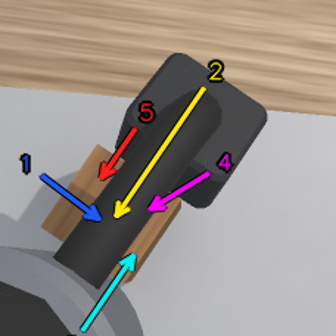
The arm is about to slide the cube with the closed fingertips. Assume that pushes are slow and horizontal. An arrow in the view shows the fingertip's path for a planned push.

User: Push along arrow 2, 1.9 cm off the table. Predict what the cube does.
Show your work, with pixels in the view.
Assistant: The push goes from (203, 88) to (116, 215).
In the view, it goes mostly down.
The center of mass is at (115, 216).
The push's line passes through the center of mass.
Pushing down, through the center of mass, slides it with almost no turn.
Answer: It slides along with almost no turn.
